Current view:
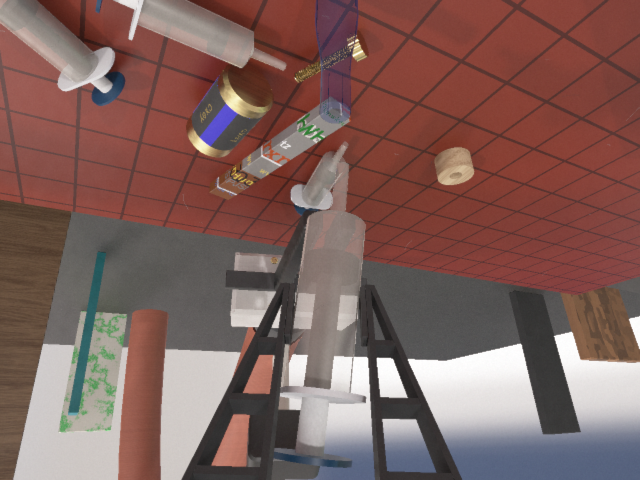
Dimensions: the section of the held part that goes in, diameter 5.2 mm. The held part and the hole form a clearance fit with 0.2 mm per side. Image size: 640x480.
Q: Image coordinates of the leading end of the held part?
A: (343, 165)

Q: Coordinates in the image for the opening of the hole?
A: (335, 113)

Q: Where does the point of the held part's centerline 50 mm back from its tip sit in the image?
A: (326, 309)

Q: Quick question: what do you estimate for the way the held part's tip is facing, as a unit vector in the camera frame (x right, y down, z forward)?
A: [0.12, -0.91, 0.39]

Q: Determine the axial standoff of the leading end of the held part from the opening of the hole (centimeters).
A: 2.3 cm

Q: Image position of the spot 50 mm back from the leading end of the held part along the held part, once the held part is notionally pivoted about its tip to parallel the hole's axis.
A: (342, 308)

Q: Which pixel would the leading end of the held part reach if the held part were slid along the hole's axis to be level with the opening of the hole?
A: (343, 112)

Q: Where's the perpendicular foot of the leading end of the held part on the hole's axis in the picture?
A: (334, 166)

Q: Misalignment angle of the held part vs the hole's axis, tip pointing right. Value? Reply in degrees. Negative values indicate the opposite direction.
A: 5

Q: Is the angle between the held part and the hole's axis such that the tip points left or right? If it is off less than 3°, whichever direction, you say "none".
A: right

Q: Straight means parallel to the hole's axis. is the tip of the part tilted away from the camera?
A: no

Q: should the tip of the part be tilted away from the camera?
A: yes

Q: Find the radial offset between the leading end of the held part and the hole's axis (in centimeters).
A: 0.3 cm
